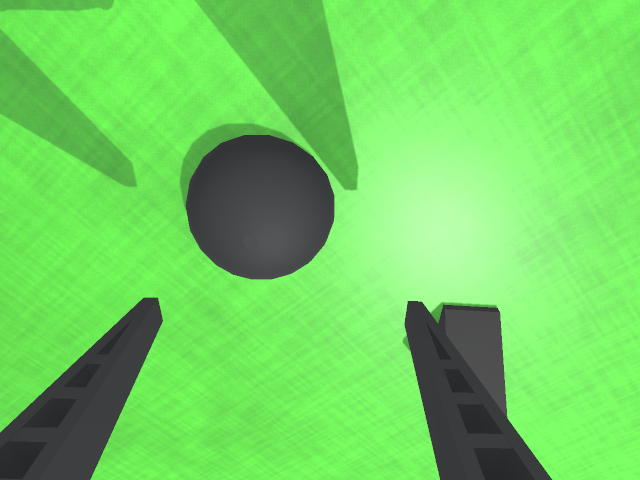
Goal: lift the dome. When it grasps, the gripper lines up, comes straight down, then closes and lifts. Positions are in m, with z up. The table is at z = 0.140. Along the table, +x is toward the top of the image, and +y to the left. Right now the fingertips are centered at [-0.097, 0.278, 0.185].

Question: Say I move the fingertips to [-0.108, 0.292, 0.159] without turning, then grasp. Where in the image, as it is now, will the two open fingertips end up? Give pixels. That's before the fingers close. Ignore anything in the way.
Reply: [153, 288] and [351, 291]

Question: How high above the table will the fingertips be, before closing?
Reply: 0.019 m

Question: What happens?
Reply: The fingers miss it, and close on air.

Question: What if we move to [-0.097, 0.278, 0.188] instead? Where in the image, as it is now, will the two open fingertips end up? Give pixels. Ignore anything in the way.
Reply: [157, 314] and [407, 317]

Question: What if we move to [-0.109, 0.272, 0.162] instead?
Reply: [207, 294] and [408, 297]

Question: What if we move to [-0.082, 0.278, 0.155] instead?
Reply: [182, 217] and [394, 220]
